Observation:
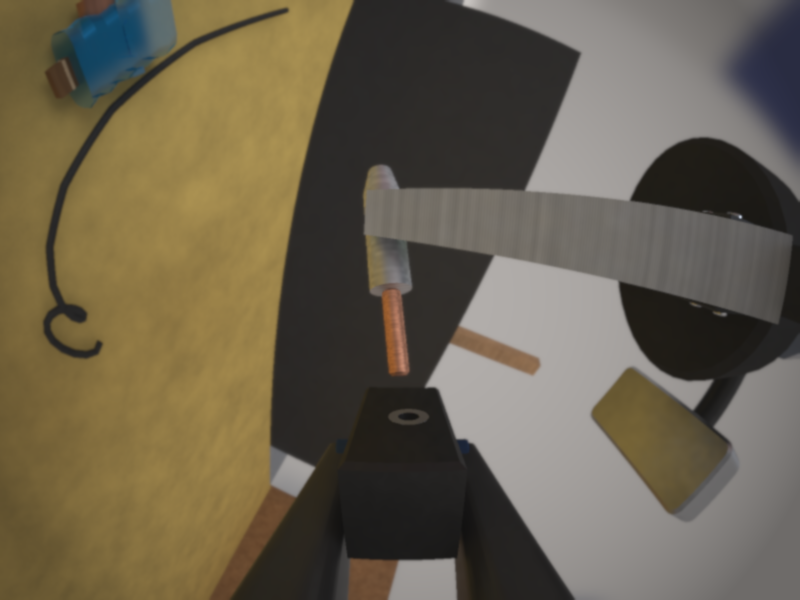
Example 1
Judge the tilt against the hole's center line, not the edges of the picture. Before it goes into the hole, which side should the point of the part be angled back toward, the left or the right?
It should be angled back toward the left.
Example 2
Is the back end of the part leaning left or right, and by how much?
Left, 6°
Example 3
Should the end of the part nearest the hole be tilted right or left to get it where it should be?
left
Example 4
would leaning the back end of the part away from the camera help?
no
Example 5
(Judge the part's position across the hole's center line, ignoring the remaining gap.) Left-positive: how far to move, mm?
-1.8 mm
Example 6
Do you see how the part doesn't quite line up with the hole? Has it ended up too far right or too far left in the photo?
It's ended up too far left.
